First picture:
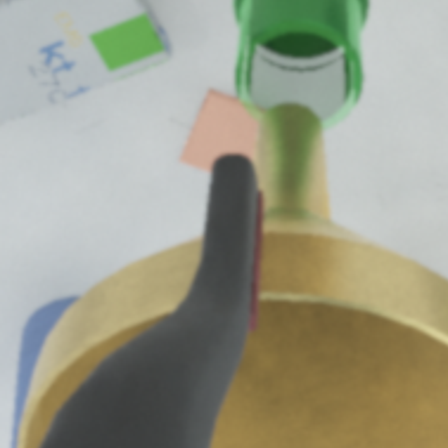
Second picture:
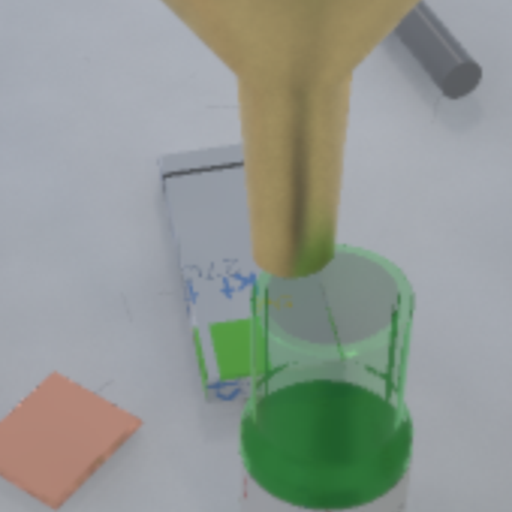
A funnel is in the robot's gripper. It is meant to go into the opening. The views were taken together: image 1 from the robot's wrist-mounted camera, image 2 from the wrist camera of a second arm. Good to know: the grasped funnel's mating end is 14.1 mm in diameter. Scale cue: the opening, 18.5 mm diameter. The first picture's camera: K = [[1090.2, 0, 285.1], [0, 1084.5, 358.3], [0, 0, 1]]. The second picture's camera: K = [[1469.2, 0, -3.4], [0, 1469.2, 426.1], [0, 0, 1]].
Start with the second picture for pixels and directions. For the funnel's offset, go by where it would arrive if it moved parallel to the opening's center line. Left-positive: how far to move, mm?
-5.4 mm

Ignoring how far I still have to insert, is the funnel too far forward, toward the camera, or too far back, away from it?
It's too far back.

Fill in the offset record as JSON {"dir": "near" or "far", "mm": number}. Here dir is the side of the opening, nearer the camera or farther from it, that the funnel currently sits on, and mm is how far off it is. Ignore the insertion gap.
{"dir": "far", "mm": 2.3}
